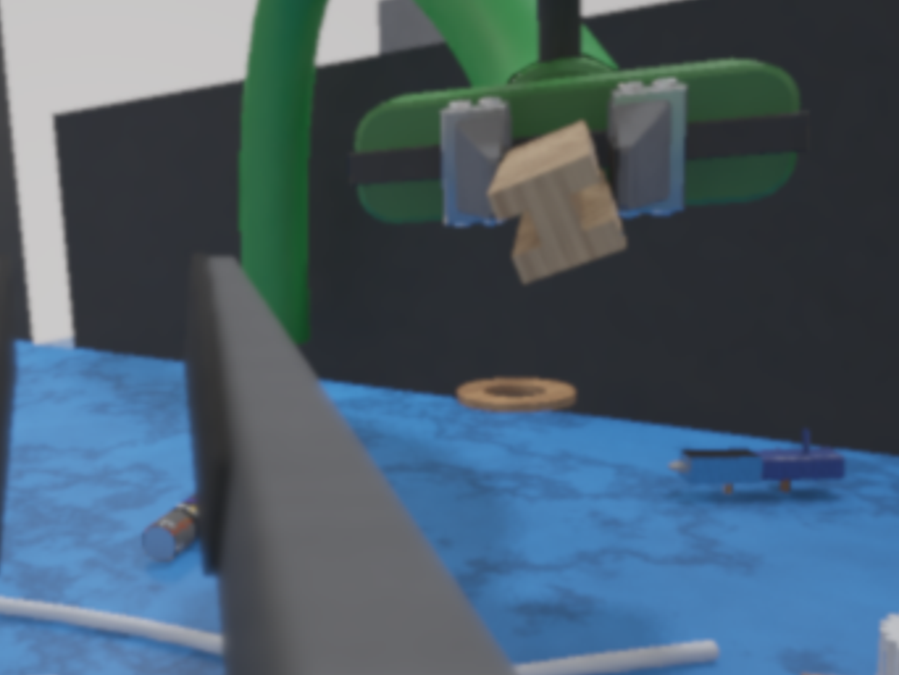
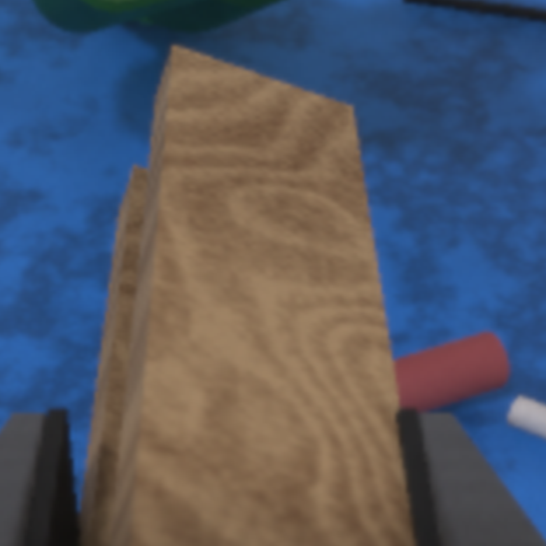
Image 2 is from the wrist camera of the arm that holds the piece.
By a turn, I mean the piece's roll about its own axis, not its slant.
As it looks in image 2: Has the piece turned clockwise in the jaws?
Yes
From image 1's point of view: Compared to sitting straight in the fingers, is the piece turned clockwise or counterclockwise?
Counterclockwise
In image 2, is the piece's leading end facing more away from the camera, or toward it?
Away
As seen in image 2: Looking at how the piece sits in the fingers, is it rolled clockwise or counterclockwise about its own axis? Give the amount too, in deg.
19 degrees clockwise
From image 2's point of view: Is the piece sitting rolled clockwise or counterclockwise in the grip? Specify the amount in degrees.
19 degrees clockwise
